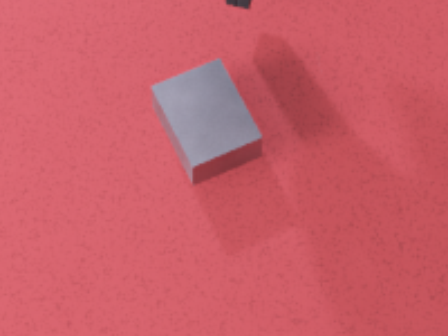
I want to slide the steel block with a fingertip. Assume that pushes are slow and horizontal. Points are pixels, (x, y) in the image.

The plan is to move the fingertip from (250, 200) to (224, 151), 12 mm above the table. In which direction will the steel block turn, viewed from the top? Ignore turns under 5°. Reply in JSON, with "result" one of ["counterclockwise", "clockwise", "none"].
{"result": "none"}
